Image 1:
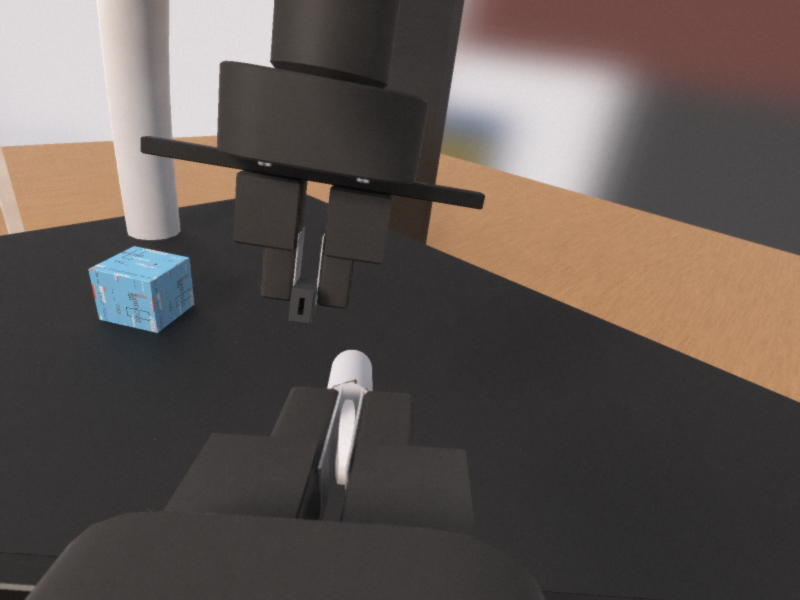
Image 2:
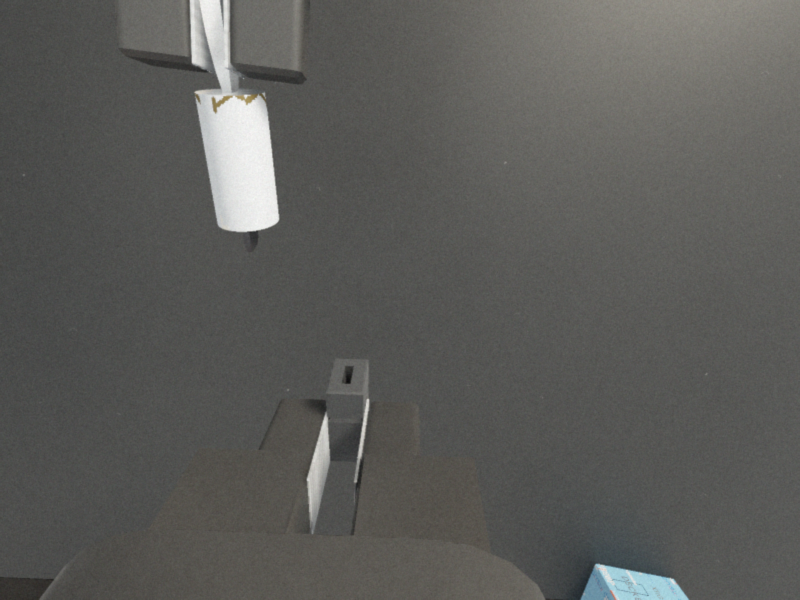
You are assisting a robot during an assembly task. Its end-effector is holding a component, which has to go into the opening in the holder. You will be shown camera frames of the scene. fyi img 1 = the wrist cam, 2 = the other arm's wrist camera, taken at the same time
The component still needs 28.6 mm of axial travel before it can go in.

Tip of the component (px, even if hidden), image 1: (352, 362)
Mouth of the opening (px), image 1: (301, 306)
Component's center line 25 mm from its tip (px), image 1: (349, 393)
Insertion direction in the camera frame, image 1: [-0.06, -0.23, 0.97]
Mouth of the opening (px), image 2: (347, 374)
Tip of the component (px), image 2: (252, 248)
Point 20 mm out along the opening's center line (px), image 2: (345, 303)
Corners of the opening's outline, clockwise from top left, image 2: (345, 365), (353, 366), (350, 383), (341, 383)
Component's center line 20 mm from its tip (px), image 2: (240, 160)
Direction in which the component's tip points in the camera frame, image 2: [-0.02, 0.87, 0.49]
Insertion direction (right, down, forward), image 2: [-0.02, 0.87, 0.49]
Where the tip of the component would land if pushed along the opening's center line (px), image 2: (266, 349)
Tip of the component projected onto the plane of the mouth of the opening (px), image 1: (355, 336)
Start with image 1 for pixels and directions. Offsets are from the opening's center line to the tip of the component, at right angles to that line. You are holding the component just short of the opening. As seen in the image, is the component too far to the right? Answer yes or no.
Yes
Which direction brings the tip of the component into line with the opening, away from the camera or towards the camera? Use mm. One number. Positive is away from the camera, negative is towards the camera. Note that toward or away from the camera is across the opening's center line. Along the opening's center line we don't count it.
-6
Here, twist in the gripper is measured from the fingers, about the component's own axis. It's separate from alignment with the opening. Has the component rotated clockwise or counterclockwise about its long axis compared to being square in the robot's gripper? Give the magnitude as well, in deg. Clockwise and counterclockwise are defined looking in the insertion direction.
4.4 degrees clockwise
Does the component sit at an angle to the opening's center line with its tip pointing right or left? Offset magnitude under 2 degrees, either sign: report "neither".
neither
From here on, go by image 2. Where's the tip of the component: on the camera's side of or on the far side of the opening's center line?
Far side
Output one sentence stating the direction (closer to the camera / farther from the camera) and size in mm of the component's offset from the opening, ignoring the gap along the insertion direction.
The component is 15 mm farther from the camera.
